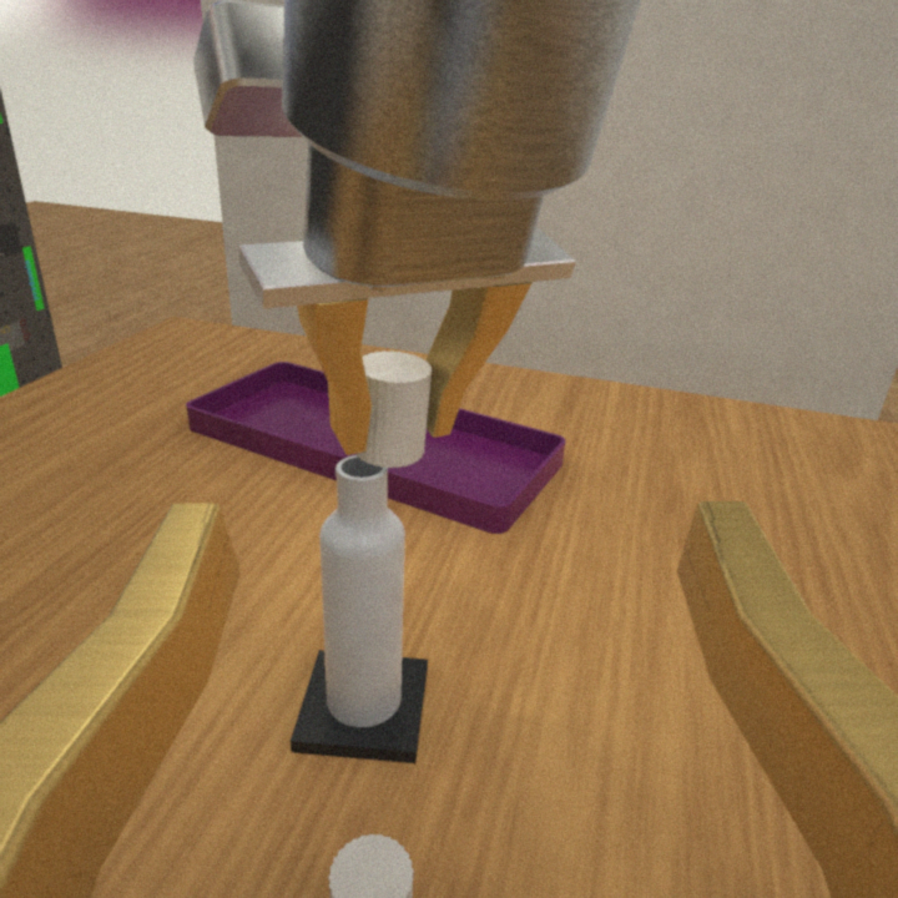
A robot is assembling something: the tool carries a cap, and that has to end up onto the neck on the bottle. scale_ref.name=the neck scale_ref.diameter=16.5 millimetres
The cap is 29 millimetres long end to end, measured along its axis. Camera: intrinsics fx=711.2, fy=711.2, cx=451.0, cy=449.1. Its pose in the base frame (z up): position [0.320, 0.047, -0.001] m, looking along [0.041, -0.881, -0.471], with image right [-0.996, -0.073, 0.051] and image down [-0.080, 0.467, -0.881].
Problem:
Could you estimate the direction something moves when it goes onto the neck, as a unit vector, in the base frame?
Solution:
[0.00, 0.00, -1.00]

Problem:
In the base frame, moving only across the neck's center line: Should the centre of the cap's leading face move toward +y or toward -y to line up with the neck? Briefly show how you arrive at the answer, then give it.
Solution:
Move to the right ≈ -8.6 mm, along [-0.99, -0.17, 0.00]
Move away from the viewer ≈ -3.7 mm, along [0.17, -0.99, 0.00]
y: -8.6 × -0.17 + -3.7 × -0.99 = 5.1 mm
Answer: +y

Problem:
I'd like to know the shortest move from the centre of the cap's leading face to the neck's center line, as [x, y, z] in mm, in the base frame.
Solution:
[7.9, 5.1, 0.0]

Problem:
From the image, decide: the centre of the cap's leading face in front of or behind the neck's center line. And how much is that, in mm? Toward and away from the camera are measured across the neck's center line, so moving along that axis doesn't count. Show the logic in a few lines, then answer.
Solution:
Leading end at (388, 448), neck at (362, 466)
Gap along the axis ≈ 4.6 mm
Pushed straight on, it lands at (388, 461)
Its miss has a component of 5.6 px away from the viewer
Scale that way ≈ 1.51 px/mm
Offset = 5.6 / 1.51 = 3.7 mm
Answer: 3.7 mm behind

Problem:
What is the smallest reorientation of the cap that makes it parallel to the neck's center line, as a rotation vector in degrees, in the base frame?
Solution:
[2, 3, 0]

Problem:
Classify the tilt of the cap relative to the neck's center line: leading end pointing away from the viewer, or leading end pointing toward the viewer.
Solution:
away

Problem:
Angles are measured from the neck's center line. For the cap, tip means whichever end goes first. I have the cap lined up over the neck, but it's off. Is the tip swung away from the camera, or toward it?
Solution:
Away from the camera.
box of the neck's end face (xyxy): [336, 454, 387, 479]
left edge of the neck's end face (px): (336, 466)
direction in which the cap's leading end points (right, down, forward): [-0.10, 0.86, 0.51]
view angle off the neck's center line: 60°
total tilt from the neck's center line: 4°
